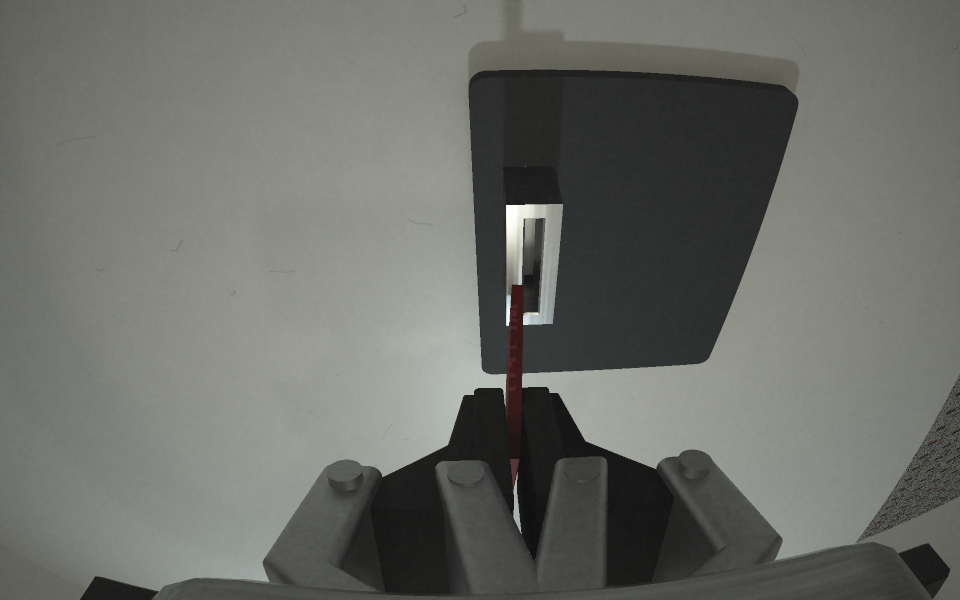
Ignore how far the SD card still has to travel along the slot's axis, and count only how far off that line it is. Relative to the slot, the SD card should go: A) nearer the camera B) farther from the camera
A
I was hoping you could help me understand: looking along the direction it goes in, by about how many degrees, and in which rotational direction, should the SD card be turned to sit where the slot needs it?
2° counterclockwise
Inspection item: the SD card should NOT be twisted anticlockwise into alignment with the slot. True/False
False
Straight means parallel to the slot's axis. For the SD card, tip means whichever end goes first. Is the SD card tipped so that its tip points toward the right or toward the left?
Its tip points toward the right.
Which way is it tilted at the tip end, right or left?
right
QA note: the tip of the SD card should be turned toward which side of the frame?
Left
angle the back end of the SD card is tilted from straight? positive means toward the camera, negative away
-10°
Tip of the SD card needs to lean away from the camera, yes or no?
Yes
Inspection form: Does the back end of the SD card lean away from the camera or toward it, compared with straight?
The back end leans 10° away from the camera.
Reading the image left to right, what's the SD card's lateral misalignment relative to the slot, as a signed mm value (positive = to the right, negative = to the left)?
-4.5 mm
